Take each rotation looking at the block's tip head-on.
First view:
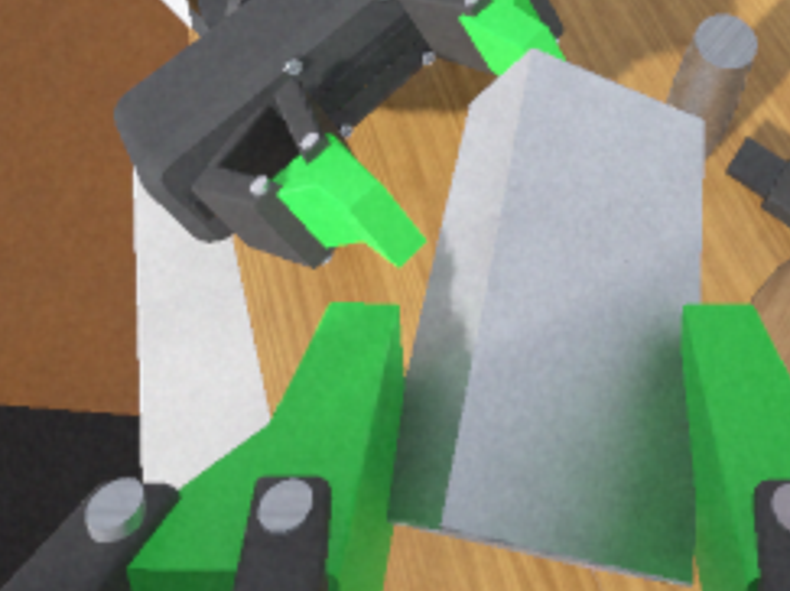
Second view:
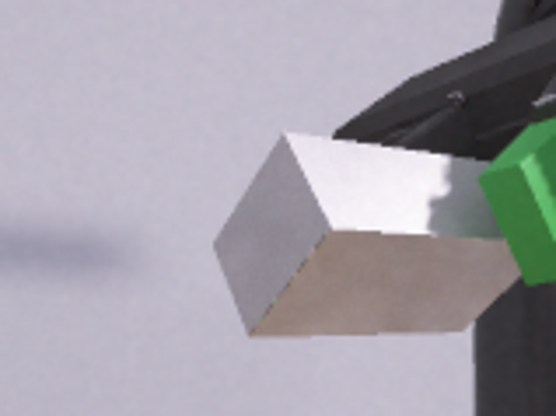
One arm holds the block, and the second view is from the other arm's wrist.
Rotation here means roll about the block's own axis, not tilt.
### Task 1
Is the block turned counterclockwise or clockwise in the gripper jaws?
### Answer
counterclockwise
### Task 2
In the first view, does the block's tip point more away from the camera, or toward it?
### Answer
away
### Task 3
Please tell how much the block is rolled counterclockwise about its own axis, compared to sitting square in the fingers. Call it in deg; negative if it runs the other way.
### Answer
28
